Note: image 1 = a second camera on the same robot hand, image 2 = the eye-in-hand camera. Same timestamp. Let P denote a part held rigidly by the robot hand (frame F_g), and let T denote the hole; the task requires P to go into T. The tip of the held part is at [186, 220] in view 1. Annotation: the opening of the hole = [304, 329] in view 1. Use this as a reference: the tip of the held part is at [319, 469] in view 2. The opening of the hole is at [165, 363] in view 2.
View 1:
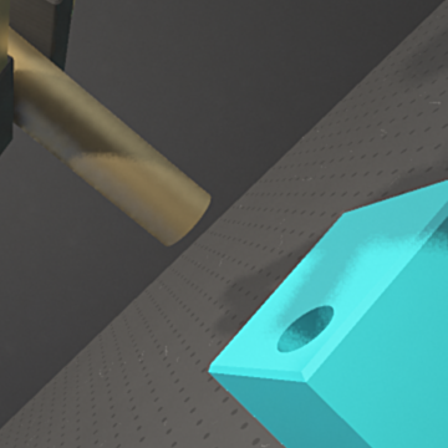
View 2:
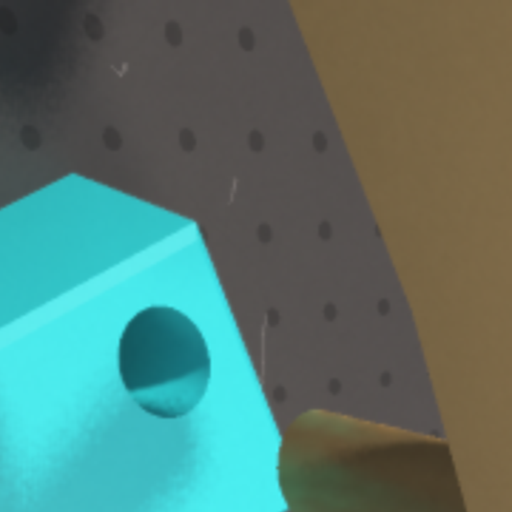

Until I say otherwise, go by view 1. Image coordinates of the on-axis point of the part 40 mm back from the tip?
[47, 105]
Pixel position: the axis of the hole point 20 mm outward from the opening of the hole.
[242, 266]
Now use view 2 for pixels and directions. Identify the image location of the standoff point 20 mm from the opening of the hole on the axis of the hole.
[244, 403]
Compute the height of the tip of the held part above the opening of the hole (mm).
35.3 mm
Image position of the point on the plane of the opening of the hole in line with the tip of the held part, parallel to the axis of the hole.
[176, 394]
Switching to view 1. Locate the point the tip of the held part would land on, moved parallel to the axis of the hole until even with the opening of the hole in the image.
[294, 328]
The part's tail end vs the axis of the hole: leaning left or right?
left
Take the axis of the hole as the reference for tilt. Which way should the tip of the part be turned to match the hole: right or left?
Left
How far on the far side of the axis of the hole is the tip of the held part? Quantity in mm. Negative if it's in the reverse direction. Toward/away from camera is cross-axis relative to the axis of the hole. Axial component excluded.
4.1
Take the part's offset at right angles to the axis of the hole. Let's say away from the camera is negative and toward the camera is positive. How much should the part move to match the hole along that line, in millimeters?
+4.1 mm
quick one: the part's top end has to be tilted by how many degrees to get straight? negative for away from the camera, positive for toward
-7°
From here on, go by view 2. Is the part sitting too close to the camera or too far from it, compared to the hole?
Too far
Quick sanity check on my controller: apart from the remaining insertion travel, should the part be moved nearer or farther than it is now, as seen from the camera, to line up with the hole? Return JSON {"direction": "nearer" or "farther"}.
{"direction": "nearer"}
